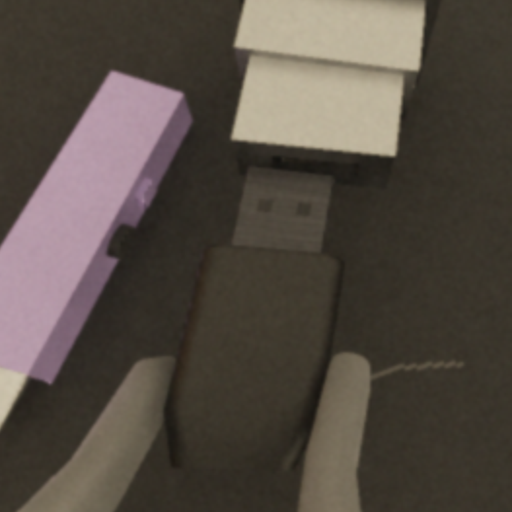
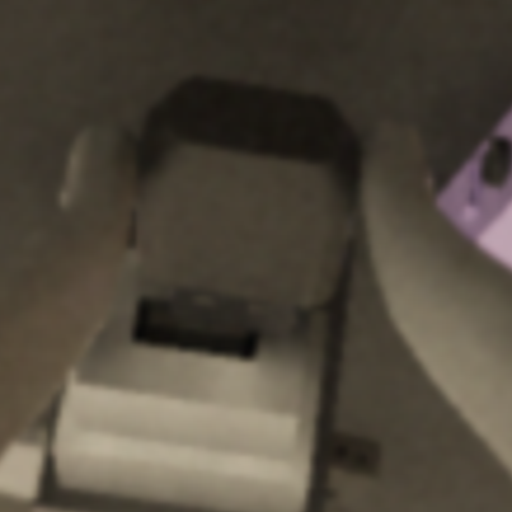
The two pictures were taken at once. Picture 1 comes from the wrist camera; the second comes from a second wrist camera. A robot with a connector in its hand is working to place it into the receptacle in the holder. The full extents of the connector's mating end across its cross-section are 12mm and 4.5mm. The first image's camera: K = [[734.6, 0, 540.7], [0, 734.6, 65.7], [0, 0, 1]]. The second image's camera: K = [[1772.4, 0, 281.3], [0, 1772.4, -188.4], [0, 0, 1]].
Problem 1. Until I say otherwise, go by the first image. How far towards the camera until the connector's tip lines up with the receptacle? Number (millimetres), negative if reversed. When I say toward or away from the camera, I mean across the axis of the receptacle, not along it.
3

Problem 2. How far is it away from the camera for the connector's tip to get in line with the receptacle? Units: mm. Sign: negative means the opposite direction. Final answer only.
-3

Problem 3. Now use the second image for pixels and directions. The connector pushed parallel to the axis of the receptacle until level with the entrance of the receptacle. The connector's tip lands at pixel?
(232, 308)

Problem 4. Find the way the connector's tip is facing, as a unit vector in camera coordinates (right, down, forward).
[-0.07, 0.62, 0.78]

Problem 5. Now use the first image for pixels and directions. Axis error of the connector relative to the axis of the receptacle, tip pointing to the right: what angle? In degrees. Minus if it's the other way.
1.0

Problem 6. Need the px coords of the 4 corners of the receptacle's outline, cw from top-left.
(269, 155), (359, 164), (357, 175), (271, 167)

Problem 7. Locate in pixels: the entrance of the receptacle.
(315, 165)

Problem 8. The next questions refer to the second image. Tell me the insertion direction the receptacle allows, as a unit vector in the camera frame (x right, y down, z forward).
[-0.05, 0.61, 0.79]

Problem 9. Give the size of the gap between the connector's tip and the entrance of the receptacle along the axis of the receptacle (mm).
1 mm

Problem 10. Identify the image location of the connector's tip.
(232, 305)

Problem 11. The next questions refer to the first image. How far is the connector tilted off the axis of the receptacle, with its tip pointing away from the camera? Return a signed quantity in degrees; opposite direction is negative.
-0.4

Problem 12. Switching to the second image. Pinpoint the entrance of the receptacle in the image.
(196, 329)

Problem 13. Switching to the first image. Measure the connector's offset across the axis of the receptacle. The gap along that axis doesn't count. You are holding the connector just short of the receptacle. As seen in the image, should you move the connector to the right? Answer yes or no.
Yes

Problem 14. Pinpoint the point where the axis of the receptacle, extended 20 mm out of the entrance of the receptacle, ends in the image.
(292, 306)

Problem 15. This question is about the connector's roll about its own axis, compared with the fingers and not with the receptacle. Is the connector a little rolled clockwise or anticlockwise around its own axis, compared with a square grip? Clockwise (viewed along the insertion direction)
clockwise

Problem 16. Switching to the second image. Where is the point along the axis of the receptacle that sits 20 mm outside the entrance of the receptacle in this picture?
(199, 242)

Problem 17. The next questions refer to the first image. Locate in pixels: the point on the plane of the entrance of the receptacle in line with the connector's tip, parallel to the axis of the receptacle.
(293, 169)

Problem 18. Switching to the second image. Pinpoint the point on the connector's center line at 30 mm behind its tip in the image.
(249, 165)

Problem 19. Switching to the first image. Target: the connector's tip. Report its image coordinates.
(292, 174)
